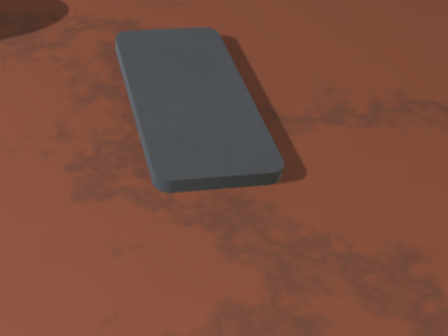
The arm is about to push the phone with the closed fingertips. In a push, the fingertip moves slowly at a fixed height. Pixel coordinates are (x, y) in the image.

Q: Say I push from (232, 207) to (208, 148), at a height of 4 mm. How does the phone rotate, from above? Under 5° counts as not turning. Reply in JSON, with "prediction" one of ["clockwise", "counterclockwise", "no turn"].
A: {"prediction": "no turn"}
